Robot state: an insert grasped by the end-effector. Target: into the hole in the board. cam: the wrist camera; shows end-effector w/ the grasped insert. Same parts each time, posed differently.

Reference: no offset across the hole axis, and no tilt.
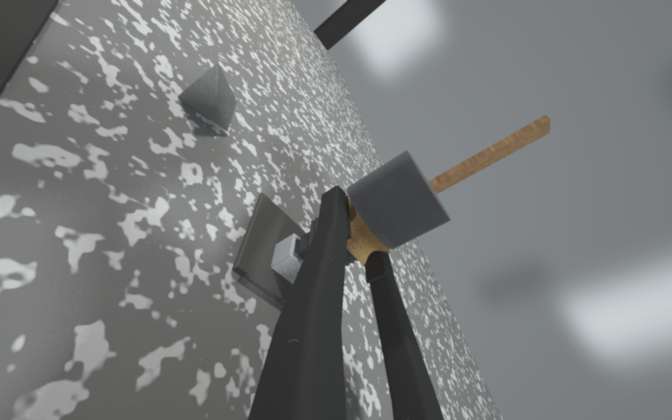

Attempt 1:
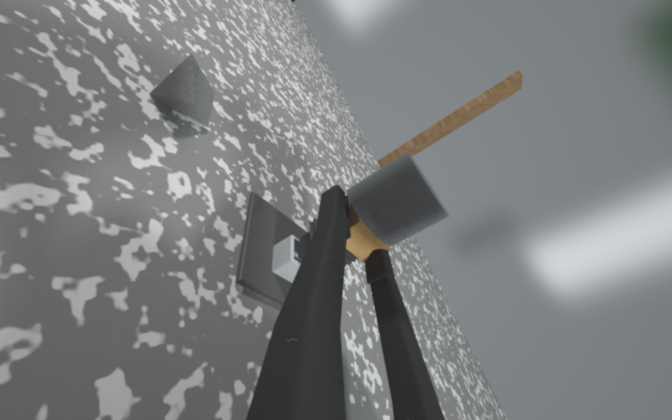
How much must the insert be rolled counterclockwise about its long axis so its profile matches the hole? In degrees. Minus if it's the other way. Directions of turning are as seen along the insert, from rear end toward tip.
0
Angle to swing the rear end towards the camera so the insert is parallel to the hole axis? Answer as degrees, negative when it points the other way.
0
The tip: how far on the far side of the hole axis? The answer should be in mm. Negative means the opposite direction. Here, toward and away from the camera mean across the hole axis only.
0
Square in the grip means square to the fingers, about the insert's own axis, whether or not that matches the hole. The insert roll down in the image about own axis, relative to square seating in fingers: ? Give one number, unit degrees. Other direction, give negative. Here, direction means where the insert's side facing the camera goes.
9
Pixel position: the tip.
(306, 255)

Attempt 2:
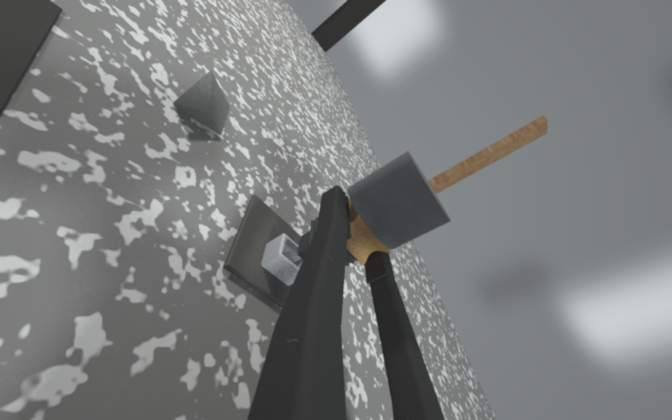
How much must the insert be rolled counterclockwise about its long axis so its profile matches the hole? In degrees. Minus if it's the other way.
-1
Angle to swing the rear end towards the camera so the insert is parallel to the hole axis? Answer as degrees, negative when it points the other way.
0
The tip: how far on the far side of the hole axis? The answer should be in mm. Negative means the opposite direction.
-4
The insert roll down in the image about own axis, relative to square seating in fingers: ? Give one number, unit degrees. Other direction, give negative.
1
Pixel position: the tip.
(306, 255)

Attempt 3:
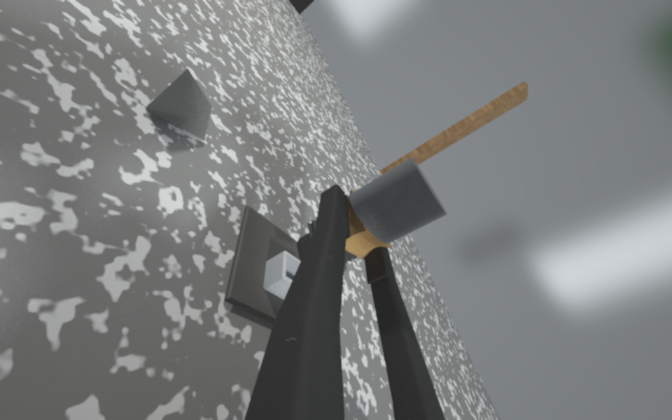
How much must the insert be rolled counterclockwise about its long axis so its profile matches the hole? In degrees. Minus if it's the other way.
-15
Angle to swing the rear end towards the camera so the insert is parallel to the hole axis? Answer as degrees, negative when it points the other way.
1
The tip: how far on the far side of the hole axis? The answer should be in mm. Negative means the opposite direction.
4
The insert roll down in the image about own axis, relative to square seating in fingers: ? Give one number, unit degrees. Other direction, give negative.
23
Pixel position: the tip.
(306, 255)

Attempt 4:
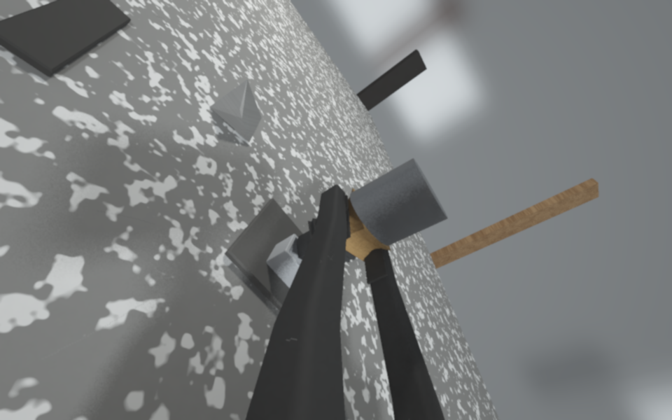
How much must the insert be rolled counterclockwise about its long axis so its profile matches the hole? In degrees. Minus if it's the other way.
-32
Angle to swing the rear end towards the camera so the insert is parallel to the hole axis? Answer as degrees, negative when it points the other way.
1
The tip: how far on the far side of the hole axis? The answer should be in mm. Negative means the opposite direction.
2
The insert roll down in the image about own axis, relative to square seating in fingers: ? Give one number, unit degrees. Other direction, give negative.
19
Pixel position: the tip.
(305, 253)

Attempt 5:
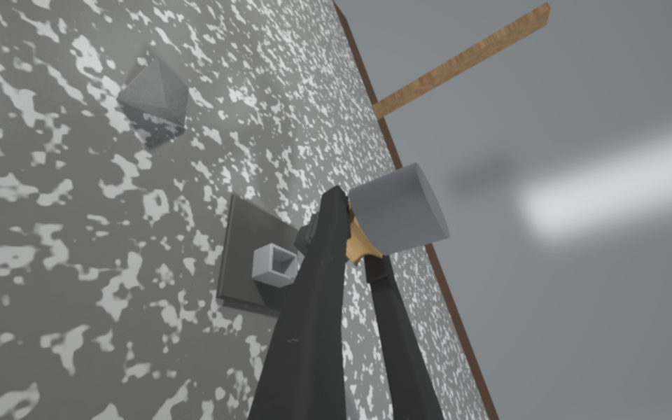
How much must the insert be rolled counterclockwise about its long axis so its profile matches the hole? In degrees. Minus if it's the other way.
19
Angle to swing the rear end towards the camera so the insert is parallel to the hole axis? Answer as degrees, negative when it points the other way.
0
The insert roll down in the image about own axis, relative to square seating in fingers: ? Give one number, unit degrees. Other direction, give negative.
0
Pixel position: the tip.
(303, 246)
